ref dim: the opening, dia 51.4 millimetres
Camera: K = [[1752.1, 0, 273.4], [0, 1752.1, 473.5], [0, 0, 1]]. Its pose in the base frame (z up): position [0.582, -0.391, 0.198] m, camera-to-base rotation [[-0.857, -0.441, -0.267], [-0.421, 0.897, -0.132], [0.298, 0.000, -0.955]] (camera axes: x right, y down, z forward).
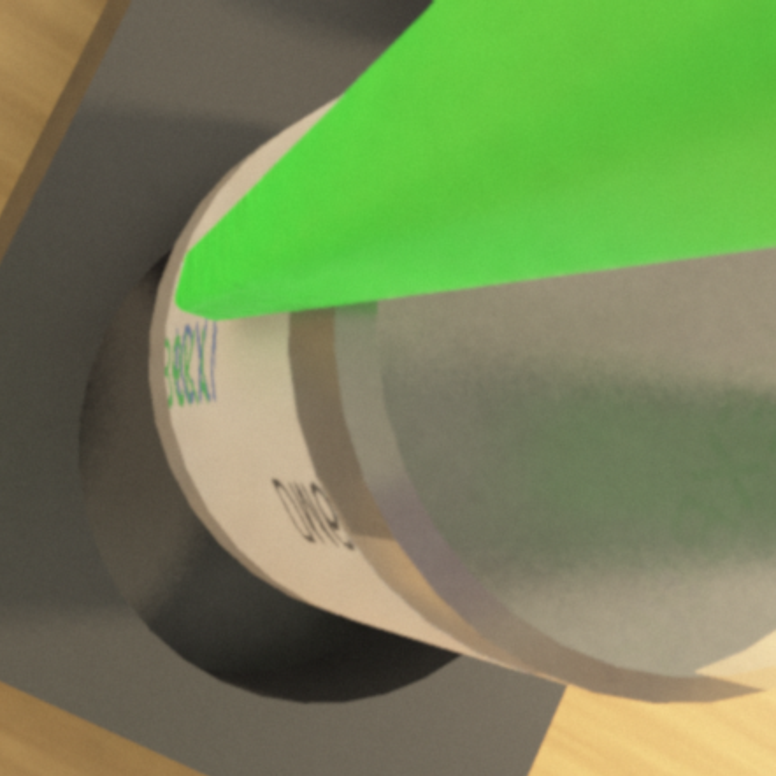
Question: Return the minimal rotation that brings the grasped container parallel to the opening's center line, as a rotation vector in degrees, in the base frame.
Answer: [2, -1, 0]

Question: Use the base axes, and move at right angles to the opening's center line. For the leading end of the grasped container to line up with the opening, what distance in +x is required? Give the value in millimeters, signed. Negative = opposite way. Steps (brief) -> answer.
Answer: Move down in the image ≈ 7.6 mm, along [-0.53, 0.84, 0.00]
Move away from the camera ≈ -3.5 mm, along [-0.84, -0.53, 0.00]
x: 7.6 × -0.53 + -3.5 × -0.84 = -1.1 mm
=> -1.1

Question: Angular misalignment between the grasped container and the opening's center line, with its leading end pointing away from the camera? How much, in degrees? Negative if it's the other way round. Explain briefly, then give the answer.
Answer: Leading end at [392, 365]
50 mm back along its center line: [639, 335]
If it were straight, that would be at [658, 322]
The difference has a component of 19.5 px towards the camera
At about 13.02 px/mm, that's 19.5 / 13.02 = 1.5 mm
Its rear end leans asin(1.5 / 50) = 2° that way, so its leading end points away from the camera
=> 2

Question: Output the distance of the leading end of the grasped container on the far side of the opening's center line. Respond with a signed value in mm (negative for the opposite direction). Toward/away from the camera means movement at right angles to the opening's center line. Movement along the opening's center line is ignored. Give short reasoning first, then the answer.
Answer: Leading end at [392, 365], opening at [329, 449]
Gap along the axis ≈ 10.7 mm
Pushed straight in, it lands at [354, 371]
Its miss has a component of 33.0 px away from the camera
Scale that way ≈ 9.31 px/mm
Offset = 33.0 / 9.31 = 3.5 mm
=> 3.5

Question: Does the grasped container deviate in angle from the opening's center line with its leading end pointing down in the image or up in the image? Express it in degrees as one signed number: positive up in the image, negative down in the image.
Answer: 1

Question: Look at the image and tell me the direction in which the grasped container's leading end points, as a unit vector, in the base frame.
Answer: [-0.02, -0.03, -1.00]

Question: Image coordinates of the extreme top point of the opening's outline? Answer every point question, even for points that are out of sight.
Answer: [303, 196]

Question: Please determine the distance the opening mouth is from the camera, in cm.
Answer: 17.7 cm

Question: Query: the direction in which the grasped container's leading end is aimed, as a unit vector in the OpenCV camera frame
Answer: [-0.27, -0.02, 0.96]

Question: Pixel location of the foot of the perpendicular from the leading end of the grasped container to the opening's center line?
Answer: [366, 448]
